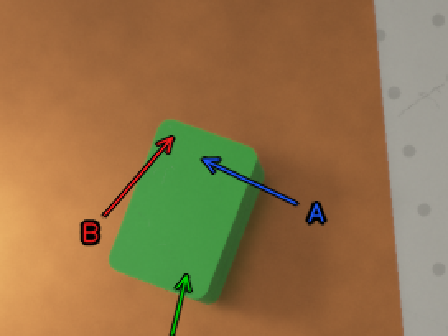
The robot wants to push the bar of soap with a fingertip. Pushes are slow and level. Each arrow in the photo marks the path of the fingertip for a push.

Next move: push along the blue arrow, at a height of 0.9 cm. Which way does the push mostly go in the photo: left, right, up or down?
left

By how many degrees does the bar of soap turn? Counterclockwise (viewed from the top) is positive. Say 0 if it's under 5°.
34
